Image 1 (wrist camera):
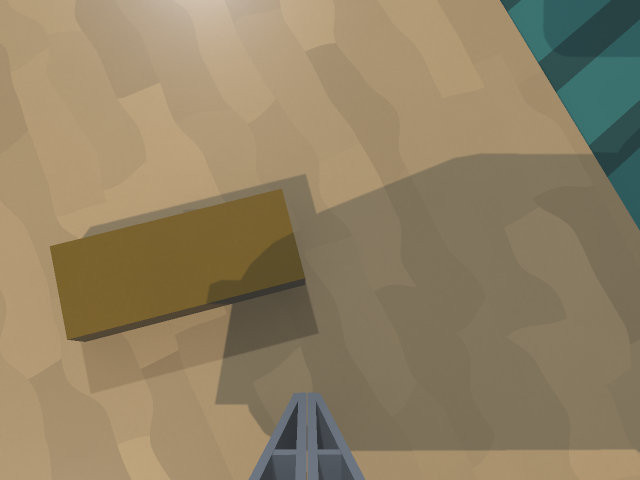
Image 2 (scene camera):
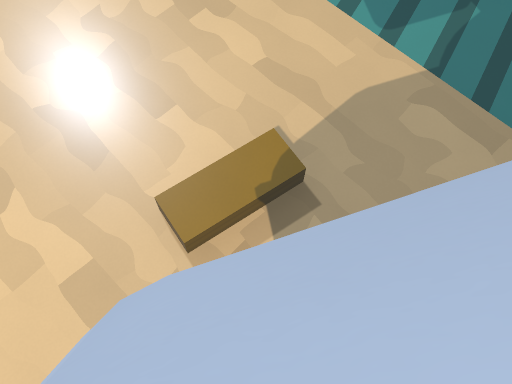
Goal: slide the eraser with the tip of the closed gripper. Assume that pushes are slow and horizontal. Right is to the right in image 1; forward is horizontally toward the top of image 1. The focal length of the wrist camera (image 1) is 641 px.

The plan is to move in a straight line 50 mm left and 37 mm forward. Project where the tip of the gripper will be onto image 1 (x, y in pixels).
[81, 251]

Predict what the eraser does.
It slides, and turns clockwise by about 40° (seen from above).
